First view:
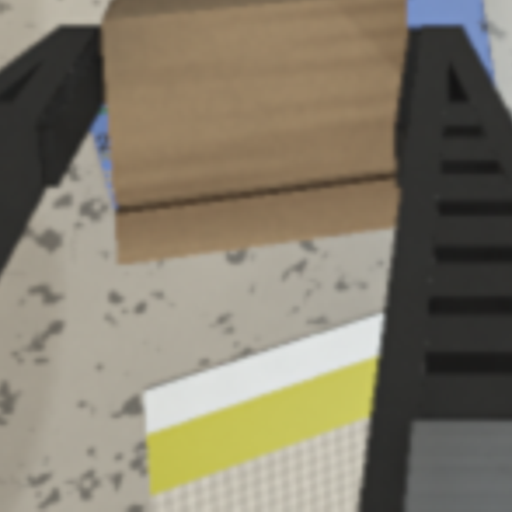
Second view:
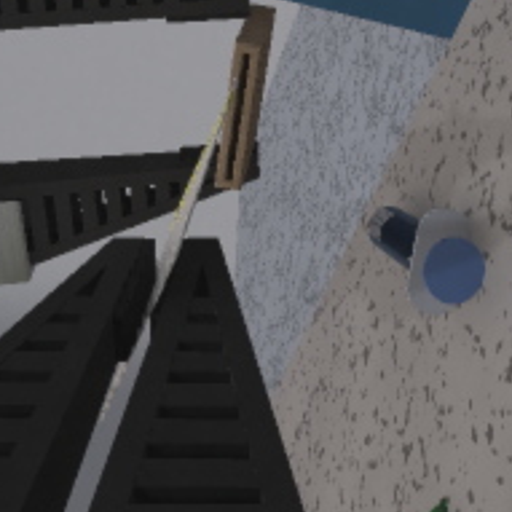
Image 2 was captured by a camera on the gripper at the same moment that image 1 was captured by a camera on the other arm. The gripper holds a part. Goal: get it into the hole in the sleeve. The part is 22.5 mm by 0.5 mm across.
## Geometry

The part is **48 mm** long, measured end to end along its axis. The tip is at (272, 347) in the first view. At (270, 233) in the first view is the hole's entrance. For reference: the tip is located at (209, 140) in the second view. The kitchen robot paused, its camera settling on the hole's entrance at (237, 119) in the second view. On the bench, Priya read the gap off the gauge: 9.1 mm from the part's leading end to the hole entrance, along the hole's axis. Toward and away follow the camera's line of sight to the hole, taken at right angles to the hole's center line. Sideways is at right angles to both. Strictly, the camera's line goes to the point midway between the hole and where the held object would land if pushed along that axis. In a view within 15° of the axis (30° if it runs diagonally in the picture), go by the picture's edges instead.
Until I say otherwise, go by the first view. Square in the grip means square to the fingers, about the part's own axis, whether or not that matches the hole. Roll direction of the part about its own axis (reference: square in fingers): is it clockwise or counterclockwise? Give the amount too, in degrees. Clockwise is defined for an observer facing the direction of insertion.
Clockwise, 24°
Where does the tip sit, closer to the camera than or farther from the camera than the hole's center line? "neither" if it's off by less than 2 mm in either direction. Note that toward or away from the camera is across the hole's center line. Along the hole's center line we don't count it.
Closer
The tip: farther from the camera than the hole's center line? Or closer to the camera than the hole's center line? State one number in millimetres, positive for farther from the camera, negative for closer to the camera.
-3
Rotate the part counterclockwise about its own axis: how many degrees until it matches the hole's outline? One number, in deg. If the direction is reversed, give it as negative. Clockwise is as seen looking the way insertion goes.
15
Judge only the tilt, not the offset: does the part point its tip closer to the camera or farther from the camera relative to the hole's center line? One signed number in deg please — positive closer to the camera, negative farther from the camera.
1
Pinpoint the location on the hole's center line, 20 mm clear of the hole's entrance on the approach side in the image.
(281, 433)
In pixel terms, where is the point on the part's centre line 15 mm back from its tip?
(279, 497)
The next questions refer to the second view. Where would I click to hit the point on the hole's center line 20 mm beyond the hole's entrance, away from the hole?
(218, 174)
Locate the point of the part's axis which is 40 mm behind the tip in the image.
(154, 294)
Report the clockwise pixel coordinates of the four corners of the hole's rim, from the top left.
(243, 53), (250, 54), (232, 181), (225, 180)
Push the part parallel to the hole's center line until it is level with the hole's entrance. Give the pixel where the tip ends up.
(218, 117)
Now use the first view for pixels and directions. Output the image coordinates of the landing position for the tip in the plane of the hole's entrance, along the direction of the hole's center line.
(267, 253)
